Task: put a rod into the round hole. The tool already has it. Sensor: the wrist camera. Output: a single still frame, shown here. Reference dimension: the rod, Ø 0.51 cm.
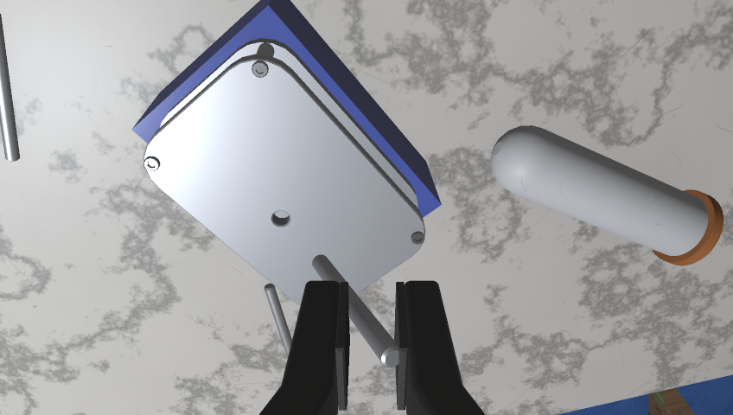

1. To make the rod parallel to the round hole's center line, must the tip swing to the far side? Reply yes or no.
no
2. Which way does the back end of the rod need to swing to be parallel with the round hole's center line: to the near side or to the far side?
far side
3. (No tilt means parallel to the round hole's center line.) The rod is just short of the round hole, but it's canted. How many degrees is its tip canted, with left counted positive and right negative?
+15°
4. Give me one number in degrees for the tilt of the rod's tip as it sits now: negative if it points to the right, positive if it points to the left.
+15°
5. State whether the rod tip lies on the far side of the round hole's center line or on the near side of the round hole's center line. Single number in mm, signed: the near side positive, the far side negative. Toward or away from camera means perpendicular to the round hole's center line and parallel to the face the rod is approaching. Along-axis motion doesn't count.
-3.8
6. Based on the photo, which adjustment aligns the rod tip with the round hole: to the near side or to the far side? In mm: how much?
3.8 mm to the near side
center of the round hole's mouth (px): [281, 218]
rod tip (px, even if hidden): [319, 261]
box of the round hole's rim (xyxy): [272, 211, 289, 225]
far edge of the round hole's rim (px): [280, 225]
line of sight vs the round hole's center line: 32°
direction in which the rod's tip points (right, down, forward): [-0.36, -0.28, 0.89]
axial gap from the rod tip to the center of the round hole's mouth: 17.2 mm
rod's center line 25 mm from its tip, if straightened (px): [318, 316]
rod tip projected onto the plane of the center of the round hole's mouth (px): [319, 231]
